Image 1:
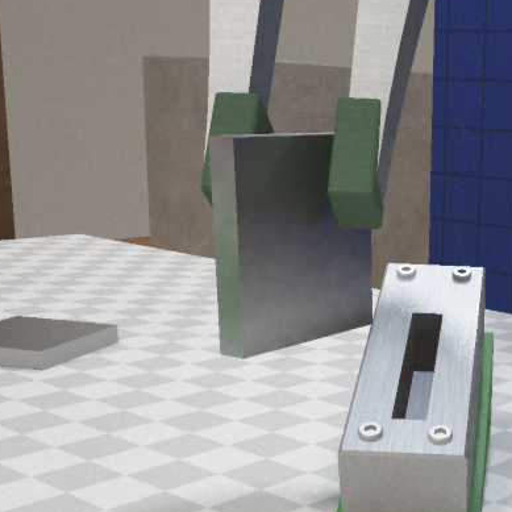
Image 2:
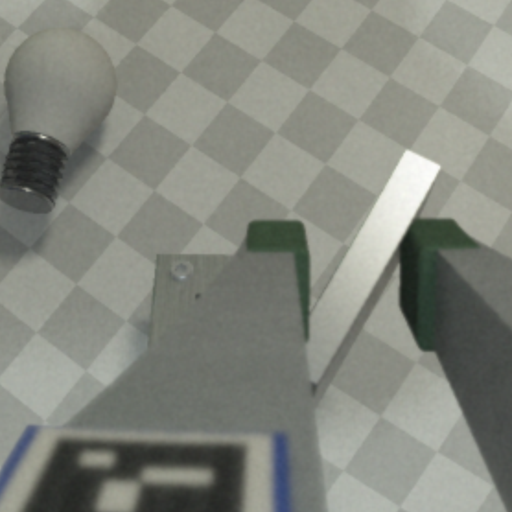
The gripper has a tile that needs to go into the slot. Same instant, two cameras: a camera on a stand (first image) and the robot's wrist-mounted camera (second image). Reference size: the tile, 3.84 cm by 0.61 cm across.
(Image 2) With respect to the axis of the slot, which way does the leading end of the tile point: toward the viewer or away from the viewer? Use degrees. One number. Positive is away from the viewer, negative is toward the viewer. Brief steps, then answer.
If it were straight, the tile would be seen about 36° from end-on
It's seen about 16° from end-on
Its back end leans 36 - 16 = 20° toward the viewer, so its leading end points away from the viewer
Final answer: +20
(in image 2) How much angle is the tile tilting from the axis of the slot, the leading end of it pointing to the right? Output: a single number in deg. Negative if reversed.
-2
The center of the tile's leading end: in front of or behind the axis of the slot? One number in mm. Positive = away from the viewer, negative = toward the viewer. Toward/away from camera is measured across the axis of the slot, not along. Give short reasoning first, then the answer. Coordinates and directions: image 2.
Image 2: leading end at (338, 335), slot at (209, 376)
Image 1: leading end at (301, 338), slot at (419, 362)
Let g be the gap along the axis, d the offset away from image 2's camera, and s the offset to the right in image 2
s ≈ 23.4 mm
In image 2 it looks 5.4 mm out along the axis: 0.55 g + 0.83 d - 0.1 s = 5.4
In image 1 it looks 5.3 mm out along the axis: 0.82 g - 0.57 d + 0.07 s = 5.3
Solving: g = 7.5 mm, d = 4.4 mm
Final answer: +4.4
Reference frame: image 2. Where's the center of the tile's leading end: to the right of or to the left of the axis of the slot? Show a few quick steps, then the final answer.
Leading end at (338, 335), slot at (209, 376)
Gap along the axis ≈ 7.4 mm
Pushed straight in, it lands at (336, 358)
Its miss has a component of 127.3 px to the right
Scale that way ≈ 5.44 px/mm
Offset = 127.3 / 5.44 = 23.4 mm
Final answer: right
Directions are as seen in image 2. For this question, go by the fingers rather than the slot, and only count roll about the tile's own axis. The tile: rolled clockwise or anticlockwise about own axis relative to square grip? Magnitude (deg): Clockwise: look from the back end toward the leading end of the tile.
30° clockwise
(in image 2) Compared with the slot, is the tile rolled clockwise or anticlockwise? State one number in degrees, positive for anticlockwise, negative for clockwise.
-30
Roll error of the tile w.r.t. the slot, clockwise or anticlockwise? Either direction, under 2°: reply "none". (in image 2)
clockwise
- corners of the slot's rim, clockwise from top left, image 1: (412, 312), (443, 313), (426, 420), (391, 418)
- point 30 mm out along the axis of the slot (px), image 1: (416, 235)
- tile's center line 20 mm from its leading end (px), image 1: (298, 240)
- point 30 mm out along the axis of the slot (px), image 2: (201, 275)
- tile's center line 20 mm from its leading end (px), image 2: (350, 303)
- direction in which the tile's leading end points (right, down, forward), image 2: [-0.03, 0.54, 0.84]
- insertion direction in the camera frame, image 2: [0.00, 0.80, 0.60]
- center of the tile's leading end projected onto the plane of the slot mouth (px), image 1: (304, 368)
